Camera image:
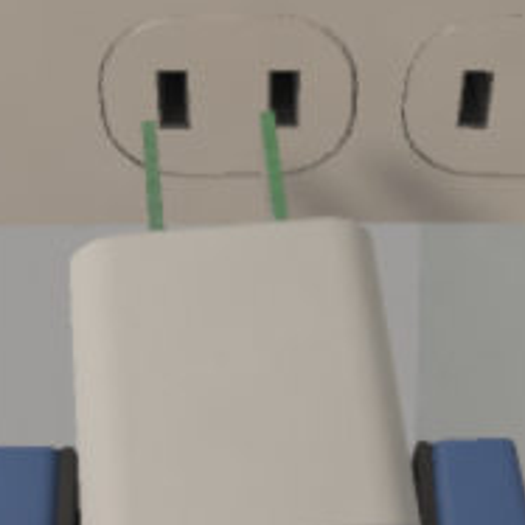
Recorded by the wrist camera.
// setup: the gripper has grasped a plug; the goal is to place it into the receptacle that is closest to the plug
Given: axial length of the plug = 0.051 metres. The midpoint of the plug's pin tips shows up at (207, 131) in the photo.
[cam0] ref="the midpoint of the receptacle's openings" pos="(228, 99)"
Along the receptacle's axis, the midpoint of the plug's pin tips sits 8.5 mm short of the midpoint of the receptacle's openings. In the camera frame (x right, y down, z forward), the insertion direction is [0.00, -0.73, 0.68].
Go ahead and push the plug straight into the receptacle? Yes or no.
No. Tilt the plug's back end 6° left and 14° to the near side, pivoting on its tip. Shift the plug 2.2 mm right and 2.1 mm to the far side. Then guide it straight in.
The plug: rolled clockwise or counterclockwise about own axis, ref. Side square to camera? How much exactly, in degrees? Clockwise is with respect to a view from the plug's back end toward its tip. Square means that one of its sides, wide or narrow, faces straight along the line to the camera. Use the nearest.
2° clockwise
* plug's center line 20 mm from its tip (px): (224, 287)
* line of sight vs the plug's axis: 53°
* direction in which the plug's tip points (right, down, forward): [-0.10, -0.87, 0.48]
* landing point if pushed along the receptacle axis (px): (209, 84)
